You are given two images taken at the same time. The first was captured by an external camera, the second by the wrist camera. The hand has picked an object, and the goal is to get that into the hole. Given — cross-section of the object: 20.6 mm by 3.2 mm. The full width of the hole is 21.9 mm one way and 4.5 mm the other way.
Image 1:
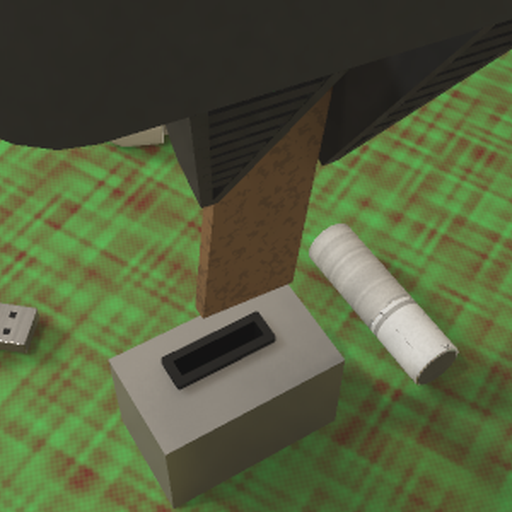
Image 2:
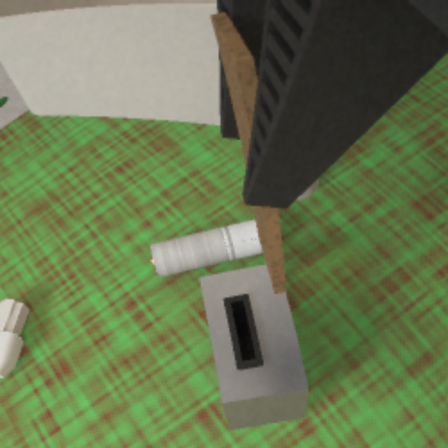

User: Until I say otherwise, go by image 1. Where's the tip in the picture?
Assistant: [244, 295]
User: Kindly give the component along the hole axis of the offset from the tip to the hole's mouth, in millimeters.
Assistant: 35.1 mm
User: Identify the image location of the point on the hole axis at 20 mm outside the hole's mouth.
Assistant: [216, 299]
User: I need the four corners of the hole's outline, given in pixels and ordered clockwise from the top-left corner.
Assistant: [172, 361], [254, 320], [264, 334], [182, 375]
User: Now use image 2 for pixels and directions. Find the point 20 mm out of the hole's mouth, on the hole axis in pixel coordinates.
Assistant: [237, 299]
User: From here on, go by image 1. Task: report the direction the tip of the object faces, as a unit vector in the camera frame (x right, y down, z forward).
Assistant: [-0.13, 0.62, 0.77]
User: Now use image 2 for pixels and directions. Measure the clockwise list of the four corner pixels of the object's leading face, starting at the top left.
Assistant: [258, 237], [269, 235], [286, 292], [274, 294]
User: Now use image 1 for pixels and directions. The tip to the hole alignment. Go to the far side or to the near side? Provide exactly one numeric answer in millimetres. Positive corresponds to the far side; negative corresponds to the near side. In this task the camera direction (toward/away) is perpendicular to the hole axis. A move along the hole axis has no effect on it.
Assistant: 9.6
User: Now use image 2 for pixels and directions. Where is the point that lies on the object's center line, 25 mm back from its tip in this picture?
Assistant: [262, 197]
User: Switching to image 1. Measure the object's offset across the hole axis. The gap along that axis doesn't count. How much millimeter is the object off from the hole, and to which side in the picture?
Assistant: 5.8 mm to the right
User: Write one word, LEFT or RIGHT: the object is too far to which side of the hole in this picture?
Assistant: RIGHT
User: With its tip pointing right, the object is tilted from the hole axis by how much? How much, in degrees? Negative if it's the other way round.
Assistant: -5
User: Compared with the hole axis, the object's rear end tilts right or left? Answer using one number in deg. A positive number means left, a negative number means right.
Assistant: -5
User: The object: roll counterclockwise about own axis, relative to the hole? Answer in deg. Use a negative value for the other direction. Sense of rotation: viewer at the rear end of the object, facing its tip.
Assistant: 0
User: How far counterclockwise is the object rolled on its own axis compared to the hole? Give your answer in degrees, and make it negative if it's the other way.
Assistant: 0
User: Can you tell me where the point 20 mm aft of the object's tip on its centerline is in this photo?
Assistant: [254, 226]
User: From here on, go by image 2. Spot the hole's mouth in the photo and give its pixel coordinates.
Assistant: [243, 329]
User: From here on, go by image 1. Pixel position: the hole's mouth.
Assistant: [219, 347]
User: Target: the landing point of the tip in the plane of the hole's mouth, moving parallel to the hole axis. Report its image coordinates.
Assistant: [244, 382]
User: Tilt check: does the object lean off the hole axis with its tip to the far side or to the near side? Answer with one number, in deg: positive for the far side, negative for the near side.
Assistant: -4
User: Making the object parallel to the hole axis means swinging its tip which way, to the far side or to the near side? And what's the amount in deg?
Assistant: Far side, 4°
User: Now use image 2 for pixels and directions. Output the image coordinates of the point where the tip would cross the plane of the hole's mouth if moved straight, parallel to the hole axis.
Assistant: [275, 322]
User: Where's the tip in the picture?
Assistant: [272, 263]
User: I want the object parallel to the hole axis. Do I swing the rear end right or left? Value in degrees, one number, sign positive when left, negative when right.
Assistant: -1
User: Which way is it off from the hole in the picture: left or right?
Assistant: Right
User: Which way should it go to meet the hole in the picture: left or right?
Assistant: Left
